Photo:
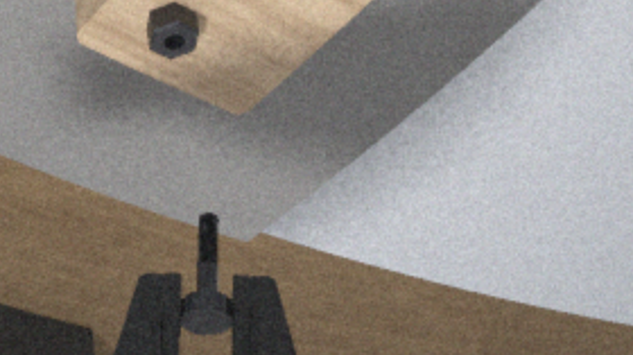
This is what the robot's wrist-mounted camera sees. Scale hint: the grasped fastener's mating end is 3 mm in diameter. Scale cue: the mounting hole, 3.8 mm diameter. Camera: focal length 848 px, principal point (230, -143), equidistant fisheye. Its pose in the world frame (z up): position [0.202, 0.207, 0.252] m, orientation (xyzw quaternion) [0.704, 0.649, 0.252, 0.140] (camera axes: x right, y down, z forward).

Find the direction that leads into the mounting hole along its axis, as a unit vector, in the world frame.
[0.00, 0.00, -1.00]
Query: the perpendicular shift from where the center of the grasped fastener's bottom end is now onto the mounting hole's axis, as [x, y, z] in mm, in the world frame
[0.5, -0.1, 0.0]
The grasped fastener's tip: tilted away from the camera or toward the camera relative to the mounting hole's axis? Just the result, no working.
Away
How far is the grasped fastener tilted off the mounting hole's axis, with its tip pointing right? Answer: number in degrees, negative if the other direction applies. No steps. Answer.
9
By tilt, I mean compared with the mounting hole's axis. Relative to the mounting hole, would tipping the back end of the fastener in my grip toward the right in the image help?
Yes
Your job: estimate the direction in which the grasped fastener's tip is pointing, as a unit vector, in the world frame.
[0.11, 0.17, -0.98]
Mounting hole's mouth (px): (174, 42)
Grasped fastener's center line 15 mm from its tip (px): (206, 301)
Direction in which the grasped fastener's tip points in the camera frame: [0.00, -0.44, 0.90]
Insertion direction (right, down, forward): [-0.17, -0.52, 0.83]
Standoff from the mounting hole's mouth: 39 mm
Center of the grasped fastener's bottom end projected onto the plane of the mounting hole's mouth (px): (175, 40)
